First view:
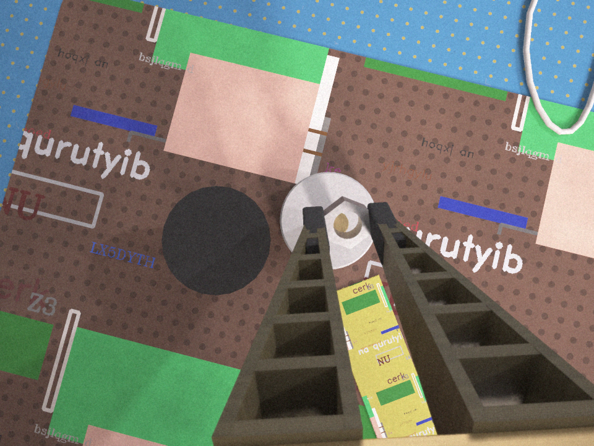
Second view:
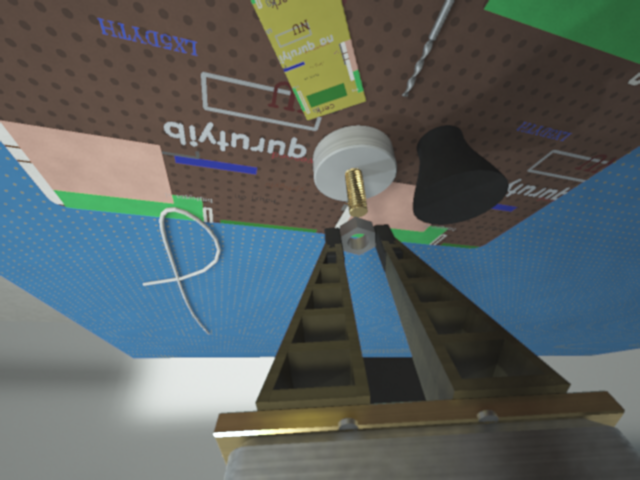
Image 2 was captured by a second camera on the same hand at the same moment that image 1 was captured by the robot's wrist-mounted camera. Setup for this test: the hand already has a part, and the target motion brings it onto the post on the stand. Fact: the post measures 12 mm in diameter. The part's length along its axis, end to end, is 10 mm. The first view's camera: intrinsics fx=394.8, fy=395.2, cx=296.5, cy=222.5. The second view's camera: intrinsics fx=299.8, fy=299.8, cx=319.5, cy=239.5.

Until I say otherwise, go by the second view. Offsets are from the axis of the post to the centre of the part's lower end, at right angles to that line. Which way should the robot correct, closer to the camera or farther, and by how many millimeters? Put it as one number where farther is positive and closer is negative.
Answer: -0.8 mm
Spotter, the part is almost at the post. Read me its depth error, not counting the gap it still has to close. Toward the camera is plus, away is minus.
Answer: -0.8 mm
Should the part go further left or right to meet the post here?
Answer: right
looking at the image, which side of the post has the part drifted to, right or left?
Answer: left
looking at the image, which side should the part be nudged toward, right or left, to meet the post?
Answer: right
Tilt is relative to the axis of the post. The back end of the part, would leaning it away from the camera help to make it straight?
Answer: Yes
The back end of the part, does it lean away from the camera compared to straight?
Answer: No
